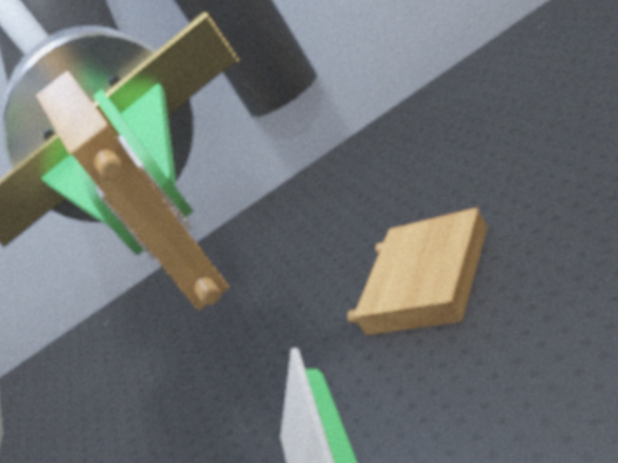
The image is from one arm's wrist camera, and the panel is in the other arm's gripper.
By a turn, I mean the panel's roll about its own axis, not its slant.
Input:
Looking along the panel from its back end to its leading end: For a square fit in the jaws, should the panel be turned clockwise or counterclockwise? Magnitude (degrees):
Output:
2° clockwise
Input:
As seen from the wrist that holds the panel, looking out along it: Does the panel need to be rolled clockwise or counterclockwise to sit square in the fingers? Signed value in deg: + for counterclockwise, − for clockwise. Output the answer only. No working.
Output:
-2
